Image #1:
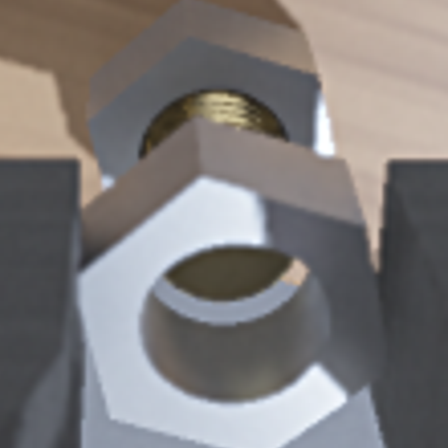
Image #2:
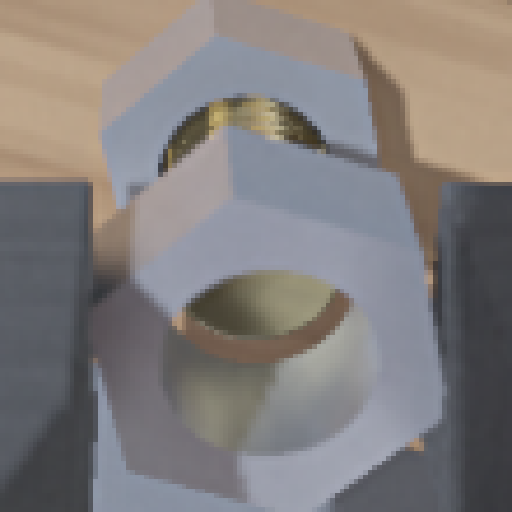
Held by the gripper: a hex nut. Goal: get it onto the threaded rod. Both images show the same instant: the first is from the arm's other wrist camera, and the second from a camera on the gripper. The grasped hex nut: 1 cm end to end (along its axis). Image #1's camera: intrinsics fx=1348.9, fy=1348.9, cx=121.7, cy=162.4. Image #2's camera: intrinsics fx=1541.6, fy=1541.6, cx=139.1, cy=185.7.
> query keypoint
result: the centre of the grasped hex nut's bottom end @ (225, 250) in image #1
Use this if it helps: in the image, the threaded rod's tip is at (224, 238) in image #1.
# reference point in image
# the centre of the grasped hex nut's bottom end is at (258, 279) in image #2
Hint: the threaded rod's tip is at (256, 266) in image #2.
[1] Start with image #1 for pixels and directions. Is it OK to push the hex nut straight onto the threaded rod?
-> Yes. It's lined up and straight, so slide it straight on.
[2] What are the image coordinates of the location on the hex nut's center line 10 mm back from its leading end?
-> (234, 324)
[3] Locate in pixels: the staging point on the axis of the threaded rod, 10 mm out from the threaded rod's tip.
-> (232, 311)
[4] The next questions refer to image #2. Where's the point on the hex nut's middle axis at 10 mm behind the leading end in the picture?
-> (268, 363)
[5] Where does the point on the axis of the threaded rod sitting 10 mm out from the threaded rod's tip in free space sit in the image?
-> (266, 348)
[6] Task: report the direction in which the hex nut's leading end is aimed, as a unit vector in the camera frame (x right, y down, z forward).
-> [0.01, -0.43, 0.90]
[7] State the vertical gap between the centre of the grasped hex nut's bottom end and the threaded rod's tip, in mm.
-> 1.7 mm
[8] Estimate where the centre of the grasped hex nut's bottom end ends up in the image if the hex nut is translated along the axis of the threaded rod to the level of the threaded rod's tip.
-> (257, 266)
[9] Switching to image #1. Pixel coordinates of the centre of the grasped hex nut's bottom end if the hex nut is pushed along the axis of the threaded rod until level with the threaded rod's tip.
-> (223, 238)
